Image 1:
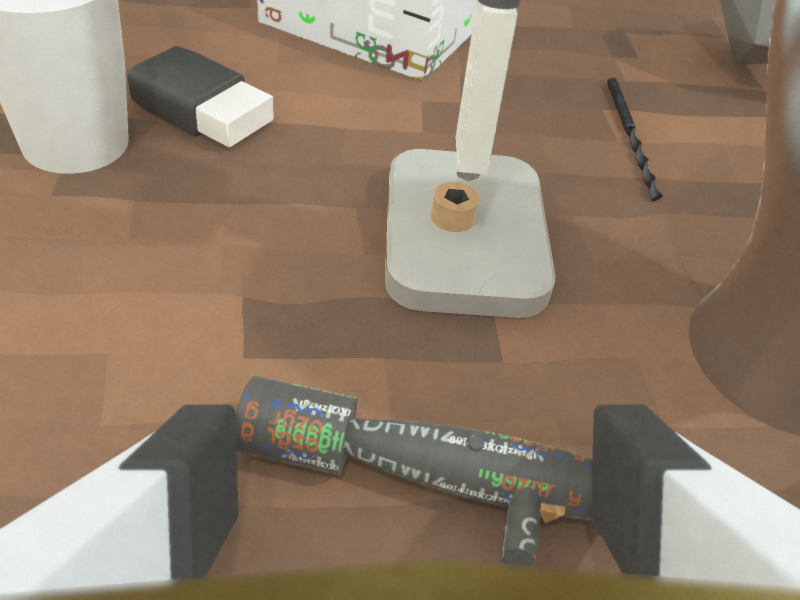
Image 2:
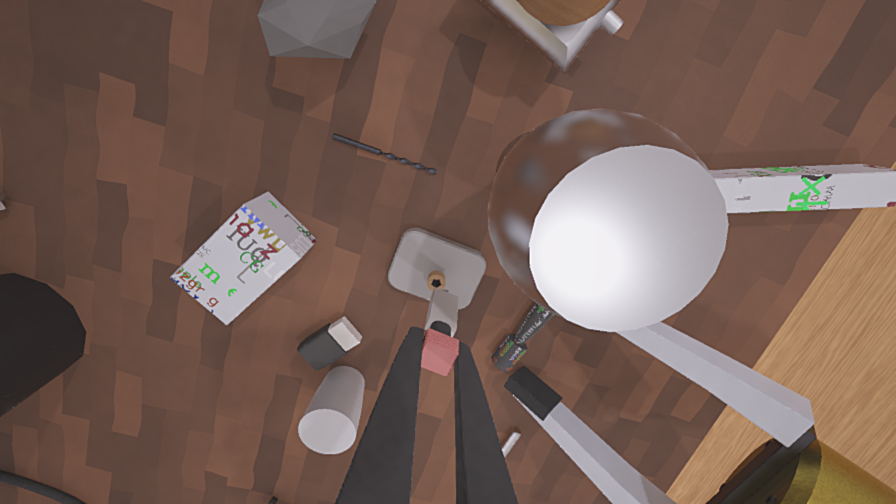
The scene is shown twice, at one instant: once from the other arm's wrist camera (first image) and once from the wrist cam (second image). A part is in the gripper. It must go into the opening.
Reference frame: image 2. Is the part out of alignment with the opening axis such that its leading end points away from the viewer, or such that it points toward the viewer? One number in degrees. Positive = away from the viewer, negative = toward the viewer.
+1
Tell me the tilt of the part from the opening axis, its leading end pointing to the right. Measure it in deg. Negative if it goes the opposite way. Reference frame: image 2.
+3
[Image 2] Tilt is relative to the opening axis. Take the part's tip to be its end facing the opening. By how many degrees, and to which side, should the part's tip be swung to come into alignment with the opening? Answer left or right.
3 degrees, left
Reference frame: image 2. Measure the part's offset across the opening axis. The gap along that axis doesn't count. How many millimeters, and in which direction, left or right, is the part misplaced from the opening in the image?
4.9 mm, right
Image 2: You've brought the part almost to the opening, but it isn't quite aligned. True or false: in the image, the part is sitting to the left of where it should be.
False
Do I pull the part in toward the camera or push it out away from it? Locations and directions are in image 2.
Pull it in toward the camera, 0.9 mm.
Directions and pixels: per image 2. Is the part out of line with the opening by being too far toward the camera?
No
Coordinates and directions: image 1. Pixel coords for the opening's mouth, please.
[456, 196]
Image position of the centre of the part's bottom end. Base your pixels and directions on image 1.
[467, 175]
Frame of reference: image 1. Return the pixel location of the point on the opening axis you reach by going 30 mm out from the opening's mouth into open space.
[477, 76]
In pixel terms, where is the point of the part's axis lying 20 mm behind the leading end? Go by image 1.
[482, 89]
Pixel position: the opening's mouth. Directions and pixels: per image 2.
[436, 283]
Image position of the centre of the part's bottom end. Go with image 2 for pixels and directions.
[445, 292]
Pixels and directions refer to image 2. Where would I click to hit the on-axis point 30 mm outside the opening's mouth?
[434, 309]
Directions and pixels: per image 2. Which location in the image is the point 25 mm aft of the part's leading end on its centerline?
[442, 315]
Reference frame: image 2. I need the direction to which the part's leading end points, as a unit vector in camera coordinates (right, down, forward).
[0.05, -0.33, 0.94]
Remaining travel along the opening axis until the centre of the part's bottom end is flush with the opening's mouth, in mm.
9.5 mm
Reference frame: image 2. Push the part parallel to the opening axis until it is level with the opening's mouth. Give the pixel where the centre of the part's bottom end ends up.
[445, 285]
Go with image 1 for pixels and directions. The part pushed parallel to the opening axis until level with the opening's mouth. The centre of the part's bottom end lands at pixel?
[461, 210]
